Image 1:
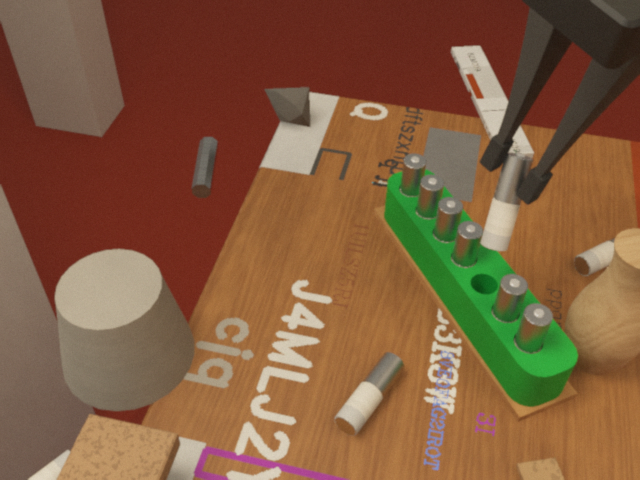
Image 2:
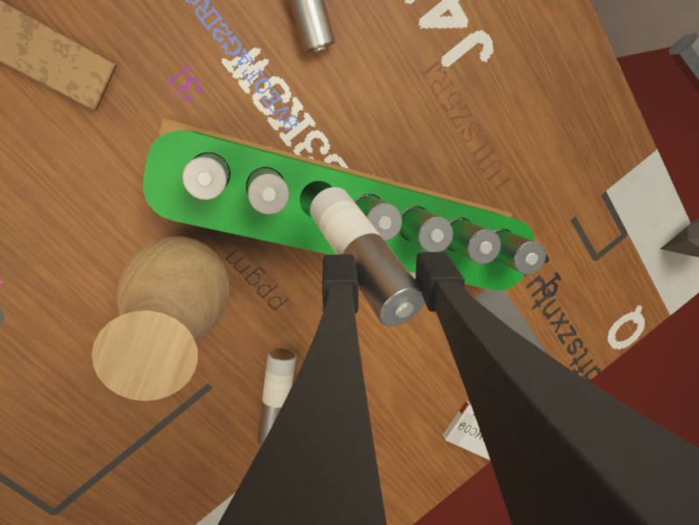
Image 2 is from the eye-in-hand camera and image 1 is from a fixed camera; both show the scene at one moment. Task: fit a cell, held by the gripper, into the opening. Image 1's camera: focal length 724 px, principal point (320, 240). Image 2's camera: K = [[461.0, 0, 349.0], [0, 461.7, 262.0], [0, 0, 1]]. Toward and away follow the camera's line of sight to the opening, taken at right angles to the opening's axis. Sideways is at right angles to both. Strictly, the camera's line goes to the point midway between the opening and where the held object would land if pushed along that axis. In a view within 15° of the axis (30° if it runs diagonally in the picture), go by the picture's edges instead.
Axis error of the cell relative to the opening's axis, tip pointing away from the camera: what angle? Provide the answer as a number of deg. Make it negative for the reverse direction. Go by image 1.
-29

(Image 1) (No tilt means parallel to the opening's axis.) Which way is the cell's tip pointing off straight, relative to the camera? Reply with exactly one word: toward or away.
toward

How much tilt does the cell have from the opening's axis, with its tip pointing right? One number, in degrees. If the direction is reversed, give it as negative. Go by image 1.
-1

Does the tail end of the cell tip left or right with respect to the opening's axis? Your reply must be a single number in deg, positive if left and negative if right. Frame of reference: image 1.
-1

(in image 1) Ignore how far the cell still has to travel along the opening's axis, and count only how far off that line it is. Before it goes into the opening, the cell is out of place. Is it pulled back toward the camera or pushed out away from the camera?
Pulled back

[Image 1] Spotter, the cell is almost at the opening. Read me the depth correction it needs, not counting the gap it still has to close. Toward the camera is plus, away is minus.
-3.3 mm

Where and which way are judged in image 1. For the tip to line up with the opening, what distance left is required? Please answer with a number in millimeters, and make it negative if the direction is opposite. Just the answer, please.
-0.3
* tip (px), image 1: (493, 246)
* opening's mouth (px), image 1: (484, 284)
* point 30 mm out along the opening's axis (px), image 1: (493, 248)
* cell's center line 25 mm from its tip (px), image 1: (506, 202)
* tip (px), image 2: (329, 205)
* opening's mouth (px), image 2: (318, 199)
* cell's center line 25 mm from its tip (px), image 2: (362, 250)
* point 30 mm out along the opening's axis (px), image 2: (331, 211)
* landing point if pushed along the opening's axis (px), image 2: (315, 192)
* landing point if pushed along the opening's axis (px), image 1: (482, 288)
